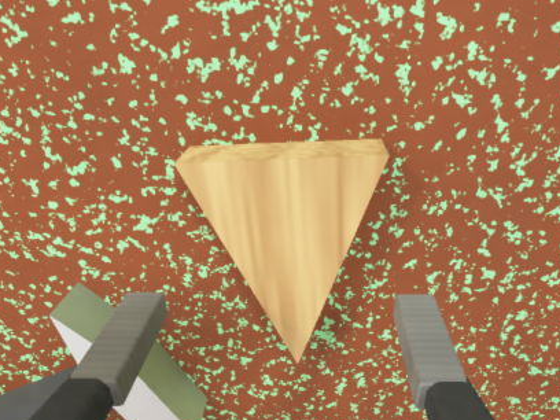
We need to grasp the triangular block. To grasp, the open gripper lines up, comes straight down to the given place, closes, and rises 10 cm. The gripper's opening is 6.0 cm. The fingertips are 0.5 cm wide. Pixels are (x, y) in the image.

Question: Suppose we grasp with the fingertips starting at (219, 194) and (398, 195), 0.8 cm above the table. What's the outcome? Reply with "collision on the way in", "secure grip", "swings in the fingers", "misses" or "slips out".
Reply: collision on the way in
